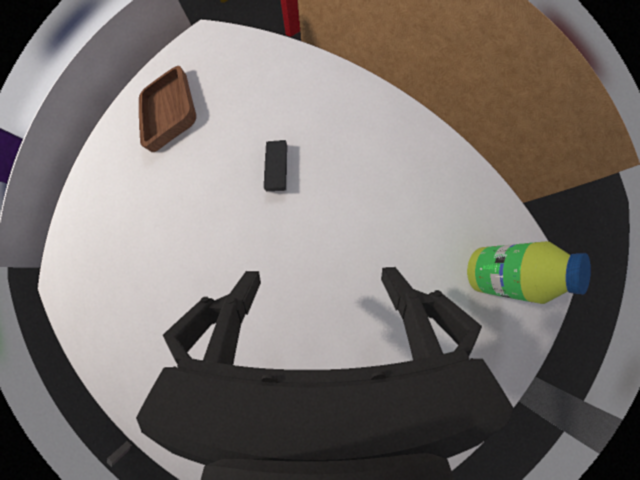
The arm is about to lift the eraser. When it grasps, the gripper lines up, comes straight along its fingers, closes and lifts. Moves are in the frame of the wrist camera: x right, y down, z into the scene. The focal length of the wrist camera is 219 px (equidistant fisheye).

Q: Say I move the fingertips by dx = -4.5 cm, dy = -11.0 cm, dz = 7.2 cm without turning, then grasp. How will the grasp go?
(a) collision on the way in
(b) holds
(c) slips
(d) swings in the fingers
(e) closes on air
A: b

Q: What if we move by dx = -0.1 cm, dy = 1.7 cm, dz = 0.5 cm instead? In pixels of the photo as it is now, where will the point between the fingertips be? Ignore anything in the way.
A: (319, 299)

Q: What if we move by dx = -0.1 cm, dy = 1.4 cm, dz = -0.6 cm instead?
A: (319, 299)
